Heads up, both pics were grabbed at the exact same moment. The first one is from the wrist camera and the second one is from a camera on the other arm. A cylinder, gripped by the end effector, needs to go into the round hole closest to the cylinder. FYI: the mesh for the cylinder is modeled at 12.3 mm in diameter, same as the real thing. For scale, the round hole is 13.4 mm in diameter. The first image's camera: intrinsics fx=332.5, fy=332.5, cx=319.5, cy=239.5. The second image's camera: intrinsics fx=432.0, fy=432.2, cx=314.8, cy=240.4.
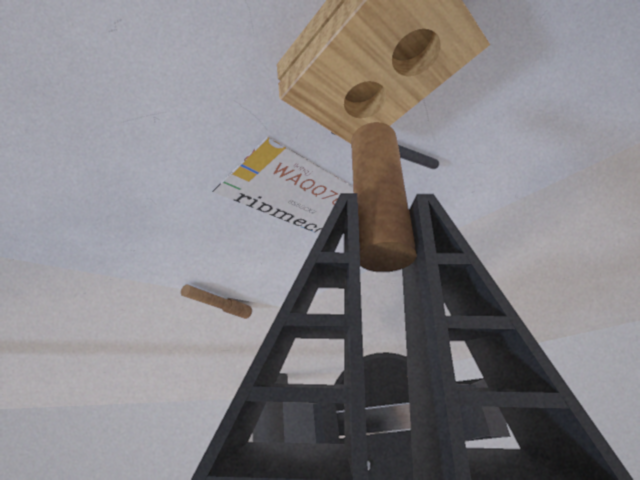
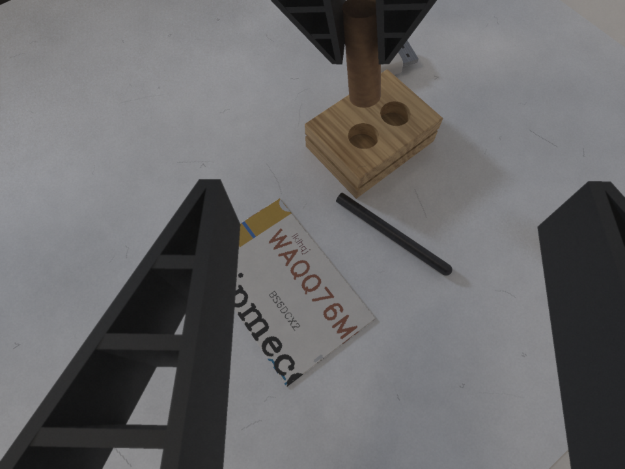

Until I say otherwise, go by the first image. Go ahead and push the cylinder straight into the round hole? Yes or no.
No. Swing the cylinder's tail end 6 degrees right and 8 degrees away from the camera, pivoting on its tip. Shift the cylinder 0.6 mm right and 3.7 mm away from the camera. Then push it straight in.
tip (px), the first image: [373, 141]
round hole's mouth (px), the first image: [365, 100]
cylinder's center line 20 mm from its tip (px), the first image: [379, 196]
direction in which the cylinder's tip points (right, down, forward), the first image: [0.02, -0.82, 0.57]
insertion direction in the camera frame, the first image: [-0.11, -0.87, 0.49]
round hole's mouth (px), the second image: [363, 135]
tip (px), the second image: [364, 96]
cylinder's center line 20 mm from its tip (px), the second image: [363, 52]
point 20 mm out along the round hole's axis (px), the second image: [368, 104]
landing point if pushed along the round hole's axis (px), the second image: [360, 129]
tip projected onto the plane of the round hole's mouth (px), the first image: [360, 91]
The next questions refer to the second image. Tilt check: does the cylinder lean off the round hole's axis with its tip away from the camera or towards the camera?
towards
